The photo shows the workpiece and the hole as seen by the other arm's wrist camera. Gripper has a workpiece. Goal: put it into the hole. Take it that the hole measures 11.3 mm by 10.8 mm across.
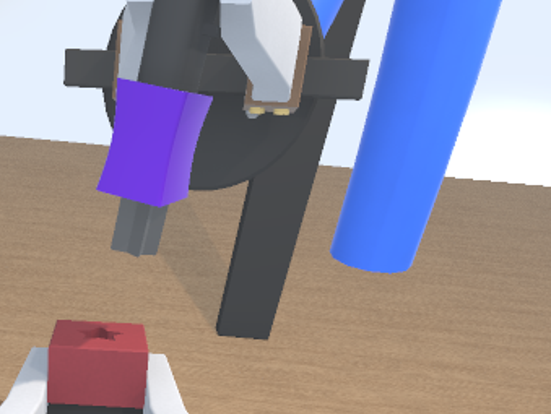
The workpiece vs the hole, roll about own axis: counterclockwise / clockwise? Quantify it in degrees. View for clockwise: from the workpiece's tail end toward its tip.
Clockwise, 21°
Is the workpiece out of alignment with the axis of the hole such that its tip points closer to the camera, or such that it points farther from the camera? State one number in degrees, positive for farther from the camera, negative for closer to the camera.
5
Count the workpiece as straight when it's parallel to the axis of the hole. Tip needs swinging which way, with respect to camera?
Toward the camera.
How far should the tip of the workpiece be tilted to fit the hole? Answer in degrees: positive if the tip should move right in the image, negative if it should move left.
+8°
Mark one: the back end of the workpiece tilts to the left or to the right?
right
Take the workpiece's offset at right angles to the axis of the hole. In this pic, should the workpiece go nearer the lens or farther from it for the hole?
Nearer
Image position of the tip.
(131, 250)
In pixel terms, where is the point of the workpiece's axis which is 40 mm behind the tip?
(178, 39)
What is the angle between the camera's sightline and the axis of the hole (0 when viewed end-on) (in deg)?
74°
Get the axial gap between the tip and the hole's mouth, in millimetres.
18 mm
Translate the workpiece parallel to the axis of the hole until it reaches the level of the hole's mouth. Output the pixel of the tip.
(125, 332)
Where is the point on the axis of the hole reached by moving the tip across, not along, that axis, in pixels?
(104, 250)
